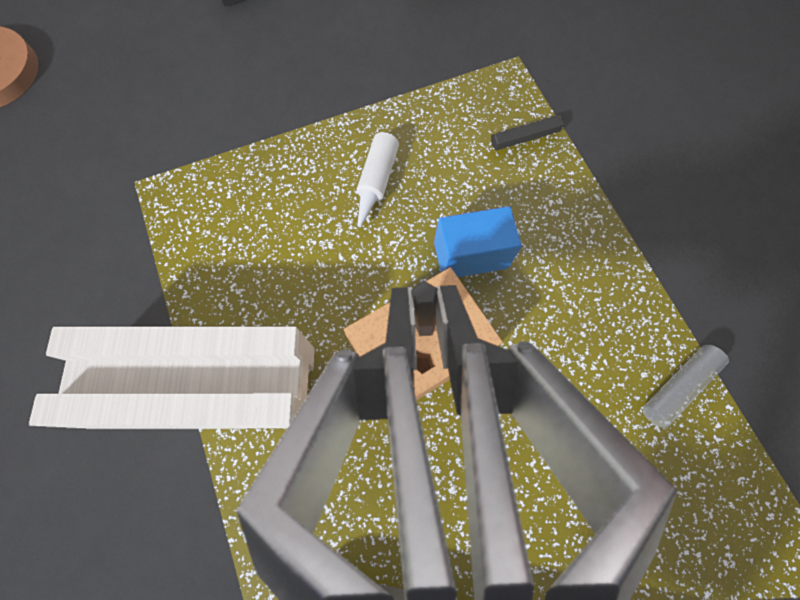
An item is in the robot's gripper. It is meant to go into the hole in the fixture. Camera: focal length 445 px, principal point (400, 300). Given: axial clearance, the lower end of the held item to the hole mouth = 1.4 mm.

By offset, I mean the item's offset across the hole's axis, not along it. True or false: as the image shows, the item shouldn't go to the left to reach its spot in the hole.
False
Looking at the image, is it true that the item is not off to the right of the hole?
No
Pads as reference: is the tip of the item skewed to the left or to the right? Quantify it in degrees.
2.4° right
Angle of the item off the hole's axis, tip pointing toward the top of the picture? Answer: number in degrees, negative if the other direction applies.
-2.8
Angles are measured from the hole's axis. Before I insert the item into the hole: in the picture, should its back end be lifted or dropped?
Dropped
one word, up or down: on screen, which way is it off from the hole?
up
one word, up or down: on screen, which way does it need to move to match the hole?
down
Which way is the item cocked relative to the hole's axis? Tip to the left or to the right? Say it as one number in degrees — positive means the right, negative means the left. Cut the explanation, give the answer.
+4.0
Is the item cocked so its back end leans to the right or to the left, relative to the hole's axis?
left
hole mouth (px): (423, 360)
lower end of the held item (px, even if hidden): (425, 327)
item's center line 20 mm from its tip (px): (425, 312)
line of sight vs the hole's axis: 10.7°
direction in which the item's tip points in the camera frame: [0.06, 0.35, 0.93]
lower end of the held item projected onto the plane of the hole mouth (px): (425, 328)
